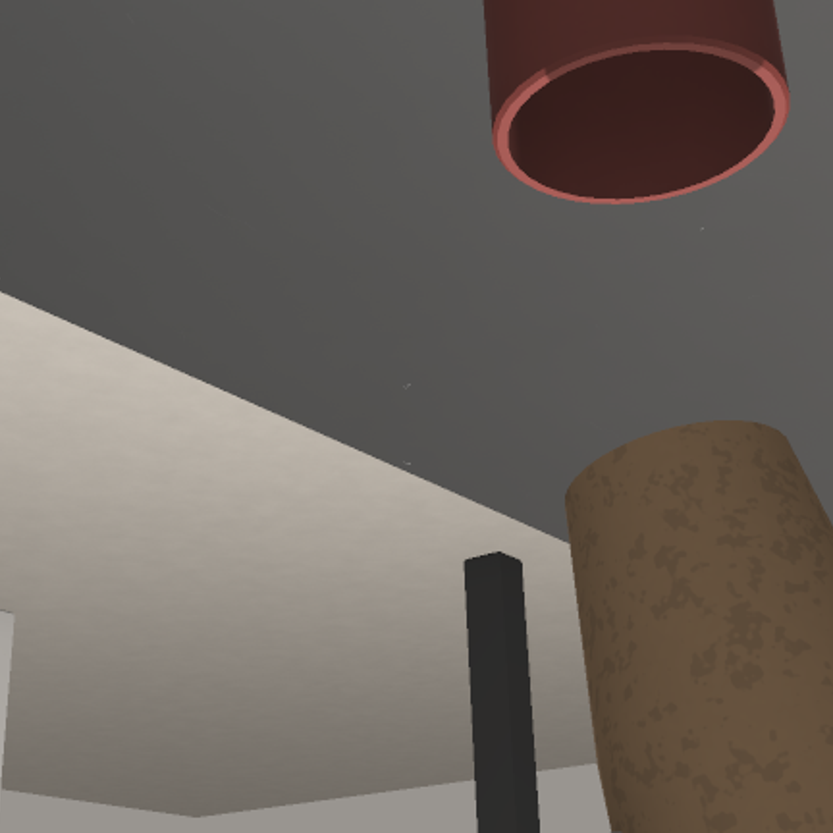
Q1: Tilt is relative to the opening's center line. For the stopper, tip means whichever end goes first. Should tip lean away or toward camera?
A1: toward
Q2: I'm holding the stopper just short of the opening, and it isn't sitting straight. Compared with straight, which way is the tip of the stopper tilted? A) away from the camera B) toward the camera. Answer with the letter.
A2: A
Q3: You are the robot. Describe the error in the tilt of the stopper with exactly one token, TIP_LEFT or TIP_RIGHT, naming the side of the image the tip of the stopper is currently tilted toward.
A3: TIP_LEFT
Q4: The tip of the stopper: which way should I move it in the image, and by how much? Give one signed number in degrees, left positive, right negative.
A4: -10°
